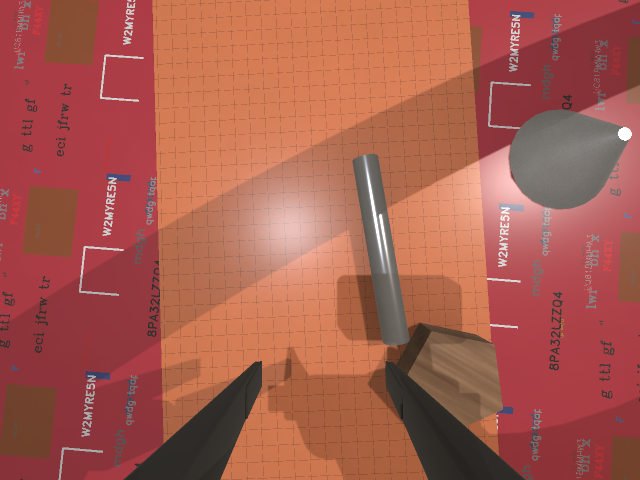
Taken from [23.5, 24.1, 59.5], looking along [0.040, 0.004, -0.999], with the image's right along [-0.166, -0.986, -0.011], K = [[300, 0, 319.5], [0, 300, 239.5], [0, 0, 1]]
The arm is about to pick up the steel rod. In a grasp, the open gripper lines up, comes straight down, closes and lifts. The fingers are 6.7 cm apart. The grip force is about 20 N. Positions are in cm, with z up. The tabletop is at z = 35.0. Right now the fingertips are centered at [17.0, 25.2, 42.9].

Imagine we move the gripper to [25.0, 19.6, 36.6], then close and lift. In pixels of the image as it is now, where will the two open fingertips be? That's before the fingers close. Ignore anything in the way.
[334, 222] and [422, 221]

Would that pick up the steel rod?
No

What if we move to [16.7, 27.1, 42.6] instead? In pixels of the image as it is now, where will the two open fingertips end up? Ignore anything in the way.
[229, 382] and [350, 382]

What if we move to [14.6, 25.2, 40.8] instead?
[275, 397] and [385, 398]

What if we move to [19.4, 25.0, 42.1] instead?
[260, 324] and [377, 324]

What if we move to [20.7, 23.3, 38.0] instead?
[293, 288] and [387, 288]

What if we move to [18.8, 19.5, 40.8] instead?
[355, 315] and [465, 315]

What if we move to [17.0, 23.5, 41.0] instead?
[295, 355] and [406, 355]

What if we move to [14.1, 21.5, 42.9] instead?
[337, 414] and [462, 415]

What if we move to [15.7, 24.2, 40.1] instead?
[289, 373] and [394, 373]
